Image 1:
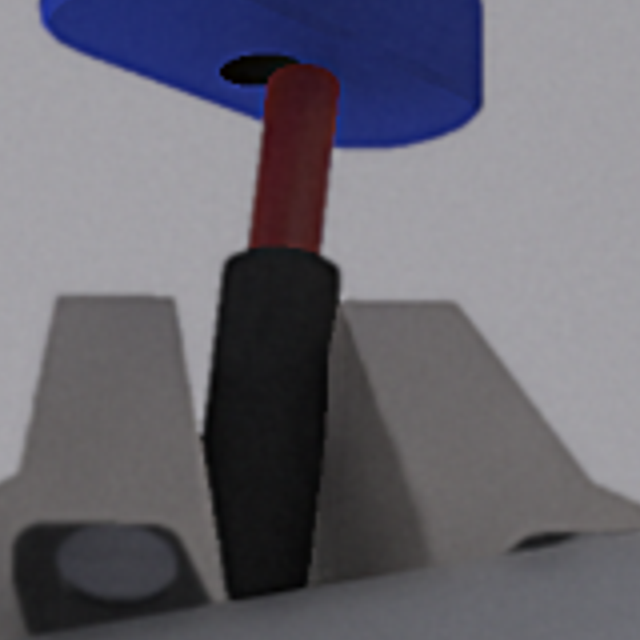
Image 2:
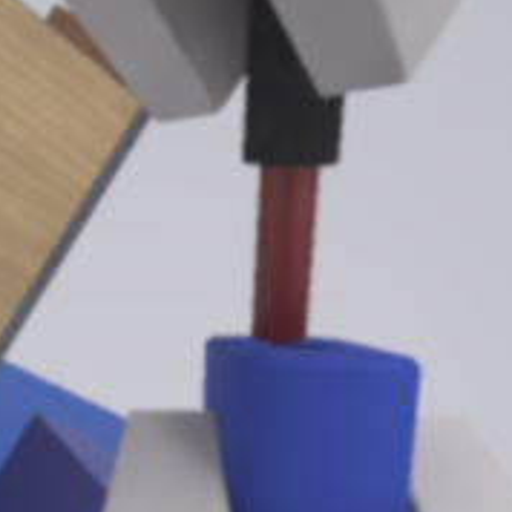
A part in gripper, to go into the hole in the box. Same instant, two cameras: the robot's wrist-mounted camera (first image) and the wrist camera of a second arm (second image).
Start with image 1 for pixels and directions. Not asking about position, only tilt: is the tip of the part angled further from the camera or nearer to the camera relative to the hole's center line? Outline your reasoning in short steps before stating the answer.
If it were straight, the part would be seen about 68° from end-on
It's seen about 59° from end-on
Its rear end leans 68 - 59 = 9° nearer to the camera, so its tip points further from the camera
Final answer: further
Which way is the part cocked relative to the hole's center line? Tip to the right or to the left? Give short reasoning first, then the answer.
Tip at (303, 82)
30 mm back along its center line: (249, 549)
If it were straight, that would be at (304, 564)
The difference has a component of 55.0 px to the left
At about 17.47 px/mm, that's 55.0 / 17.47 = 3.1 mm
Its rear end leans asin(3.1 / 30) = 6° that way, so its tip points to the right
Final answer: right
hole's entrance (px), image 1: (261, 70)
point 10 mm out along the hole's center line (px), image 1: (260, 227)
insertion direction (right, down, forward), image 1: [0.02, -0.99, 0.11]
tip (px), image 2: (278, 336)
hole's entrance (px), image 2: (300, 346)
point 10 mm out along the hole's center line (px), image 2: (309, 208)
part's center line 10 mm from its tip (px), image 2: (287, 203)
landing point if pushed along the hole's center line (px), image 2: (278, 343)
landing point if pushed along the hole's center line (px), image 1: (303, 74)
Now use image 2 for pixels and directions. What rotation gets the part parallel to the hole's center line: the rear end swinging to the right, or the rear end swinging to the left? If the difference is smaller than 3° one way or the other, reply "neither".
neither
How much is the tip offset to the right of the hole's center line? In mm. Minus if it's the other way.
-1.8
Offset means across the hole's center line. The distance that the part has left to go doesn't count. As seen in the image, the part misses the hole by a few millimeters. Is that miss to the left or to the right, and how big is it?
To the left, 1.8 mm
